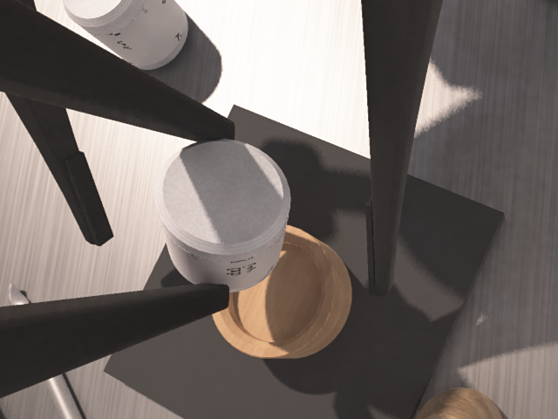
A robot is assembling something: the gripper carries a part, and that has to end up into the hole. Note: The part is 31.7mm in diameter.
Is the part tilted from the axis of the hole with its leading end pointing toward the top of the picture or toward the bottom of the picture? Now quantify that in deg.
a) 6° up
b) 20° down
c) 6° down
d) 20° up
b
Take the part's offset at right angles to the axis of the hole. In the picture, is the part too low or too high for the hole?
It's too high in the picture.
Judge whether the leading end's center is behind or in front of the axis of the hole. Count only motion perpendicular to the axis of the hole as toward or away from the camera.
behind
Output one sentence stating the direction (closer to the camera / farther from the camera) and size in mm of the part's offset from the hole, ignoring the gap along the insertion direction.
The part is 11 mm farther from the camera.
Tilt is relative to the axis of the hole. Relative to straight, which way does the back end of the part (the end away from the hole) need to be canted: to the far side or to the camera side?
Far side
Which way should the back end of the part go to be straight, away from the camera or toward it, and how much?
Away from the camera, 24 degrees.
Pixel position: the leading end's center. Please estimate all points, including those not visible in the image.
(226, 244)
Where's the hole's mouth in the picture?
(270, 290)
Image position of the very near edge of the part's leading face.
(268, 265)
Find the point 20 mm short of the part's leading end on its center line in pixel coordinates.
(225, 214)
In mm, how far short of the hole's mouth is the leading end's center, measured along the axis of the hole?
15 mm
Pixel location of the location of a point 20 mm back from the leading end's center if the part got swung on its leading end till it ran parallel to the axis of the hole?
(186, 228)
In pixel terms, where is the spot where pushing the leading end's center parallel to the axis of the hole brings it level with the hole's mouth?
(251, 253)
